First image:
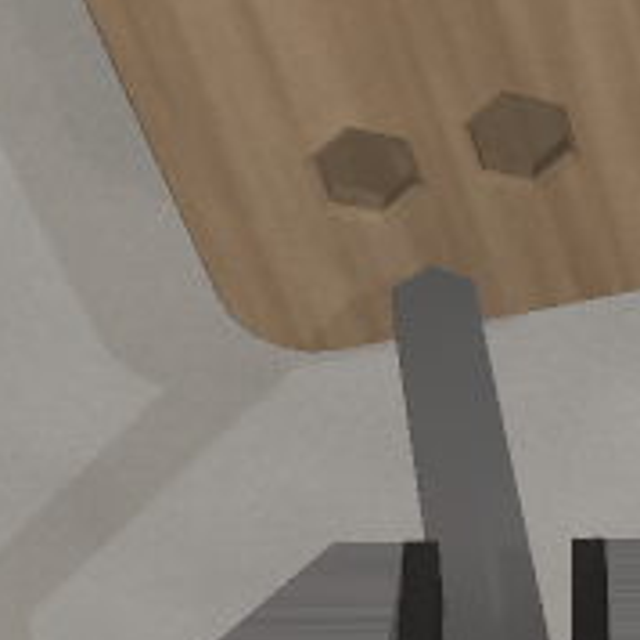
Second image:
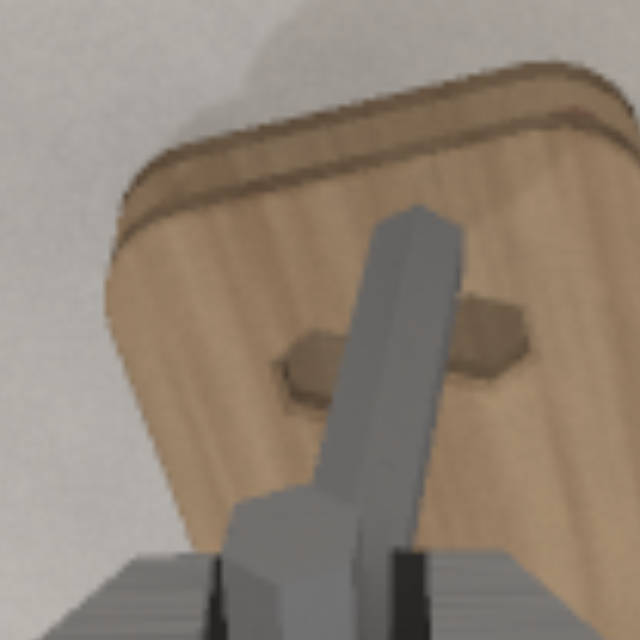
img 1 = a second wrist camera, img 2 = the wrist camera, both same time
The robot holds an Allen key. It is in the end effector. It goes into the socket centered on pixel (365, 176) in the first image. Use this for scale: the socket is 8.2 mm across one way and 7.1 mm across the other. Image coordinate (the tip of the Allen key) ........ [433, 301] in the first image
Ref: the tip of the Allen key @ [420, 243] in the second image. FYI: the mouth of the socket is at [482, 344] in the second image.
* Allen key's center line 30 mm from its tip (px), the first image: [476, 544]
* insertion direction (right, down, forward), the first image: [-0.01, -0.68, 0.73]
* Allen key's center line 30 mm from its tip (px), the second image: [362, 518]
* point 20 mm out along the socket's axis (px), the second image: [496, 496]
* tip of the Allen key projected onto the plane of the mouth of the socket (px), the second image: [419, 226]
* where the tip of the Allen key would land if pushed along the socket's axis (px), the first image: [434, 281]
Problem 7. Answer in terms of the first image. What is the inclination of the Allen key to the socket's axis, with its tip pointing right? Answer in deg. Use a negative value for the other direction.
-8
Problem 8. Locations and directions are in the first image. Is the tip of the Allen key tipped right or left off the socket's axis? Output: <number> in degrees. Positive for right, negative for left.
-8
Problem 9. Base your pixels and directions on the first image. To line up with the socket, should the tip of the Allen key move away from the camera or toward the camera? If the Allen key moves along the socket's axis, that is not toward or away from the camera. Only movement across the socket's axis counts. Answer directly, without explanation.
toward
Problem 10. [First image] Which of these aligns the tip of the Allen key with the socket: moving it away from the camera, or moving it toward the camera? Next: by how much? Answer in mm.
toward, 9.6 mm
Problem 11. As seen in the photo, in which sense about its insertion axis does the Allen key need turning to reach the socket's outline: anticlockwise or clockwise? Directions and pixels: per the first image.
anticlockwise
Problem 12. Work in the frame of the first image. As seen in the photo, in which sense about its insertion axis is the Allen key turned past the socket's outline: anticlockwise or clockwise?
clockwise
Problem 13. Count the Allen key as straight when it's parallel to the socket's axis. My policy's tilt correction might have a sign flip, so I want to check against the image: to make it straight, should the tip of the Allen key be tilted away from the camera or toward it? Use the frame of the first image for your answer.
The tip should be tilted toward the camera.
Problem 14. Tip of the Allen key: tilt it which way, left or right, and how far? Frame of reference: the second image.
9° to the left
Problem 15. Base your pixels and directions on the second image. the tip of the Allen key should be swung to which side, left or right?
left
